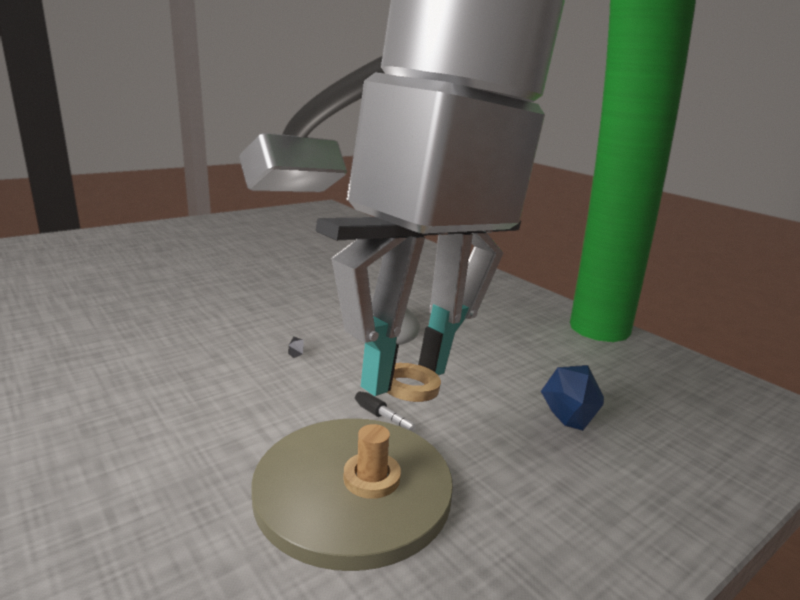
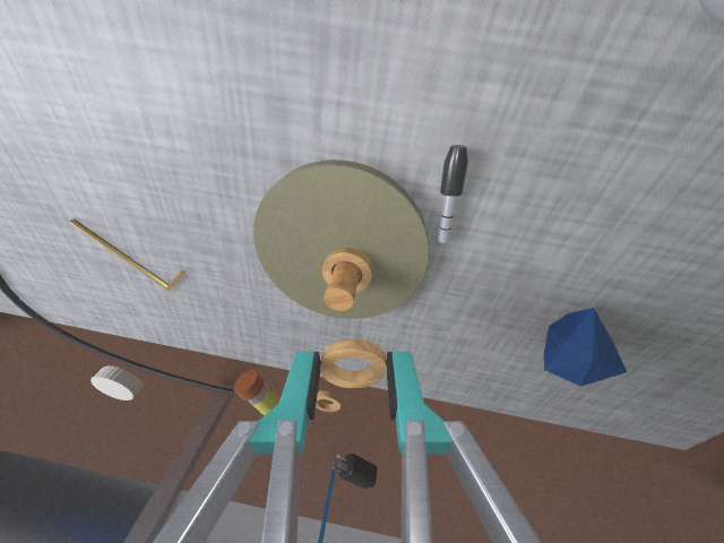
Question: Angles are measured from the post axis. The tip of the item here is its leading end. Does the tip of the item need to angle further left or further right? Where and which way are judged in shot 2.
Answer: Further right

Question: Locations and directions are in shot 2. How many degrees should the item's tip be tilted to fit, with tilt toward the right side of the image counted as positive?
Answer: 8.0°

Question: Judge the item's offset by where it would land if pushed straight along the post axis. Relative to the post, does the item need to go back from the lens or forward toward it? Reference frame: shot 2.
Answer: Forward toward the lens, 8 mm.

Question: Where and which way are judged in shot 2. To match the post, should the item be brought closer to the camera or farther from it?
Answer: Closer

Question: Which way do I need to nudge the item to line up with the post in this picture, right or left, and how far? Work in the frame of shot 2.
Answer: Left, 15 mm

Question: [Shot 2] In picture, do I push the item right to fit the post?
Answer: No

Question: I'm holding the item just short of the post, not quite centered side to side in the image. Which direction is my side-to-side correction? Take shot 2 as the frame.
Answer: Leftward.
